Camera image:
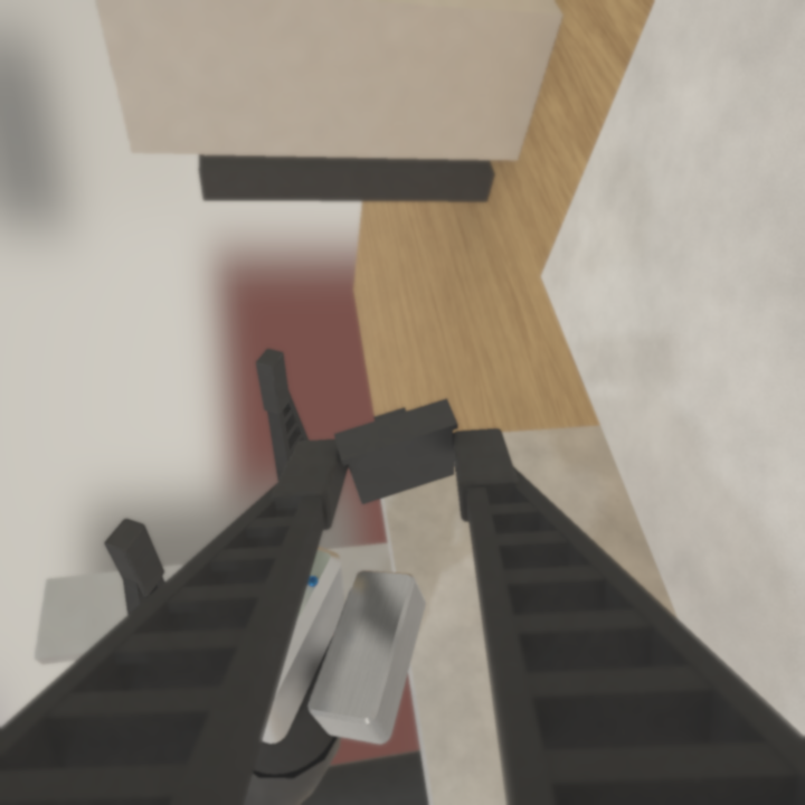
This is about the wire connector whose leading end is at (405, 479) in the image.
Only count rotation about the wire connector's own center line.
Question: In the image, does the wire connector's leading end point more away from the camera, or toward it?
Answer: Away
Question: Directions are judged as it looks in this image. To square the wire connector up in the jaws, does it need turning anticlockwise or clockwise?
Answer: Clockwise
